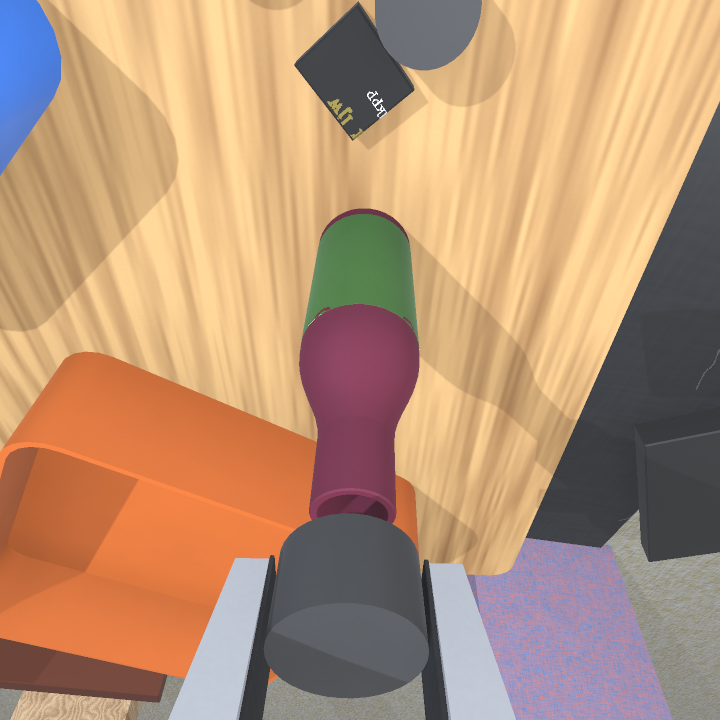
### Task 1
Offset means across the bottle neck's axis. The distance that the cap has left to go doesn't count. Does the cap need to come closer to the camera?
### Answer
No.

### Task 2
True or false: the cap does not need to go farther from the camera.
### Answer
False

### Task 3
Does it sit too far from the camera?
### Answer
No.

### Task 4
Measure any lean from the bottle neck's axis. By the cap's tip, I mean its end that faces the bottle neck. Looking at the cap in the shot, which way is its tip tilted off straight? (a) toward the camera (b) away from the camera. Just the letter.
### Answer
b

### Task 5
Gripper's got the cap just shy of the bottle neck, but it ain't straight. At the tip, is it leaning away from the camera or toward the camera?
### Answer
Away

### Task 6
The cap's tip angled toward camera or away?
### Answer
away
